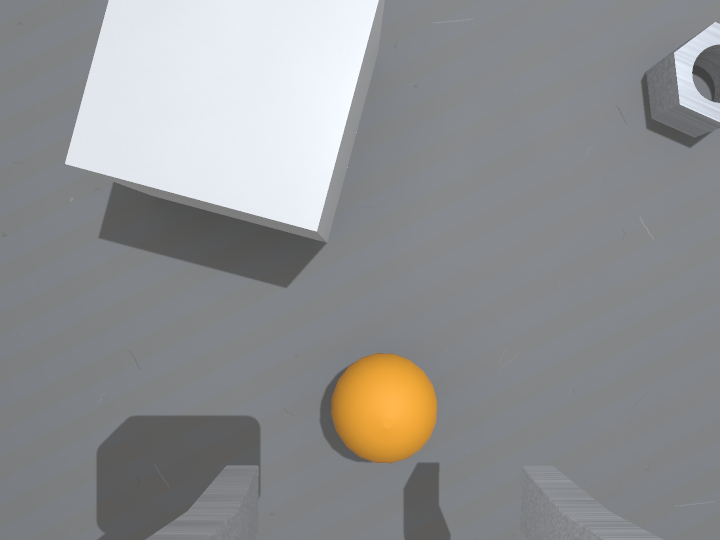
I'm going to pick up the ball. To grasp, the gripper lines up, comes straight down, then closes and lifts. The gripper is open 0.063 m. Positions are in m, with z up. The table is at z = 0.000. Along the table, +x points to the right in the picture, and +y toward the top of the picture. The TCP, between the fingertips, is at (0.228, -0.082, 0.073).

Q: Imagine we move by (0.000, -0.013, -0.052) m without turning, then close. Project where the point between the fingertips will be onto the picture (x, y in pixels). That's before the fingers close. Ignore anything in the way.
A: (377, 466)

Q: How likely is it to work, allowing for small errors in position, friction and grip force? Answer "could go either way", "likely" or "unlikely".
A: unlikely

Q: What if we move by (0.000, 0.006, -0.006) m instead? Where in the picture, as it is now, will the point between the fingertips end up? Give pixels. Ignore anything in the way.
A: (388, 463)

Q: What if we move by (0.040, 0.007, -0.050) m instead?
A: (496, 409)

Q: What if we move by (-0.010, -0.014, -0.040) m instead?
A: (349, 483)

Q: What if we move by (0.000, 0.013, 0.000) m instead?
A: (390, 445)

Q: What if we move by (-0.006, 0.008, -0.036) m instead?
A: (361, 419)

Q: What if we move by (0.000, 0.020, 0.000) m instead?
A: (390, 413)

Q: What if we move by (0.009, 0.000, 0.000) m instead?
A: (427, 498)
